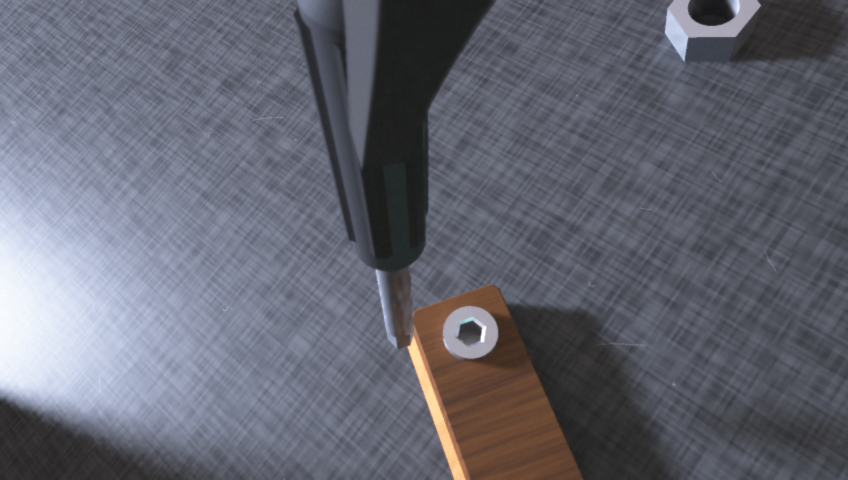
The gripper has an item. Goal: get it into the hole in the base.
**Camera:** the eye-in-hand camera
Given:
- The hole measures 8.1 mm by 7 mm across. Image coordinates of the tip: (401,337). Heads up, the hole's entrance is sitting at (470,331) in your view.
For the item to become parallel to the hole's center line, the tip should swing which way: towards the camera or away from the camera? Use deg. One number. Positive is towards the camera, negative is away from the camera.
-1

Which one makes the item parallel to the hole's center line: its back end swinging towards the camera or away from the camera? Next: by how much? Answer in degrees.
towards, 1°

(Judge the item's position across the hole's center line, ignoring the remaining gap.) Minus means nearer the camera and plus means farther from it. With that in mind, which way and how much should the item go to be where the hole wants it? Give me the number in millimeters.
+4.4 mm

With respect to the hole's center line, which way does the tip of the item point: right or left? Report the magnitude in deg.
left, 2°

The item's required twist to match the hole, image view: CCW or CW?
CCW

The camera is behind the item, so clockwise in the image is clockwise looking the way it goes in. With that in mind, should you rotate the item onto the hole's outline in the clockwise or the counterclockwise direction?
Rotate it in the counterclockwise direction.

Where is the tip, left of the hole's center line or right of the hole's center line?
left

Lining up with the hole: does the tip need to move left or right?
right

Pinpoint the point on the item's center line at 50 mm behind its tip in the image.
(391,256)

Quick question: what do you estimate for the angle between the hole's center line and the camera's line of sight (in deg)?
19°

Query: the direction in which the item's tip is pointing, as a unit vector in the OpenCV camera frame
[0.01, 0.48, 0.88]

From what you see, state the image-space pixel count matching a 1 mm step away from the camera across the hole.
3.2

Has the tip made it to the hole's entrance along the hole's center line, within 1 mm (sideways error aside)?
no
